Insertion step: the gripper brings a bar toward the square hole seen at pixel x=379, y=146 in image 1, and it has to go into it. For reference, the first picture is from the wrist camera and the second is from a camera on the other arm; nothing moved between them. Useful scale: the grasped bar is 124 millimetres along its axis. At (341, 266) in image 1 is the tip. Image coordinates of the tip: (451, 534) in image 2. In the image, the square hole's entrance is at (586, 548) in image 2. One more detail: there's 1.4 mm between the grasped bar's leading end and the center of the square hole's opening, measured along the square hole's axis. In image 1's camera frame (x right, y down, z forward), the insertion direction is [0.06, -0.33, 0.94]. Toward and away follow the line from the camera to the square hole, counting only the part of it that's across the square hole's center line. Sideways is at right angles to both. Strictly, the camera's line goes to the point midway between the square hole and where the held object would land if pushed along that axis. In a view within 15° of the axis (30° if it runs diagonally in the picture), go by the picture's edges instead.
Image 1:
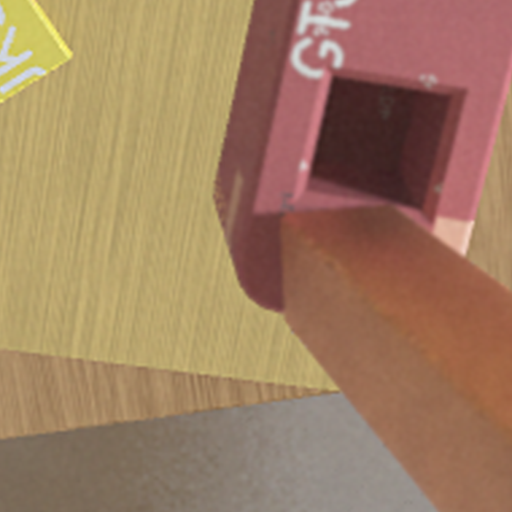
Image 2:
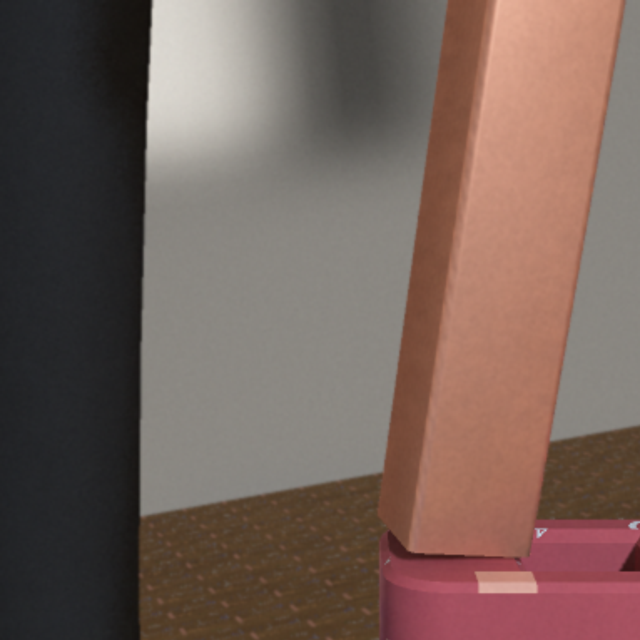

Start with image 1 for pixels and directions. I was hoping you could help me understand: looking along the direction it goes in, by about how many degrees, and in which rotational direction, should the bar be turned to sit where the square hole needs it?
14° clockwise

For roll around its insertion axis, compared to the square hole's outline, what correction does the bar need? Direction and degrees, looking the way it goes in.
Clockwise 14°

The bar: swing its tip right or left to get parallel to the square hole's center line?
Right

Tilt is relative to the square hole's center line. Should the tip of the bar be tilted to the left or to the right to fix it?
The tip should be tilted to the right.

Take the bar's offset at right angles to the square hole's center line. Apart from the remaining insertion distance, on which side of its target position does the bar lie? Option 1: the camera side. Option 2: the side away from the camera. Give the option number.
2

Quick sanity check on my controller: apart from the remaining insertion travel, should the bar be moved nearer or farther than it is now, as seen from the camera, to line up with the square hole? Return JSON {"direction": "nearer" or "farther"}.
{"direction": "nearer"}

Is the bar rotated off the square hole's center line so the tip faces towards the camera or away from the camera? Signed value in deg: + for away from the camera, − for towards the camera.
4

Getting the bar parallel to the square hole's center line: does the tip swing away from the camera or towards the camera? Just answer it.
Towards
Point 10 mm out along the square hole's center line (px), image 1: (392, 167)
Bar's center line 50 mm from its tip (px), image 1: (443, 363)
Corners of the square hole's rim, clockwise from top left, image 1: (332, 77), (454, 97), (424, 213), (305, 193)
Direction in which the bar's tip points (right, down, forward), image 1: [0.01, -0.22, 0.98]
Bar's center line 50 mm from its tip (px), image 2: (518, 99)
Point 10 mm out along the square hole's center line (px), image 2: (590, 466)
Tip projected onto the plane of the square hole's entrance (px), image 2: (451, 545)
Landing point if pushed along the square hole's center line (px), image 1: (339, 262)
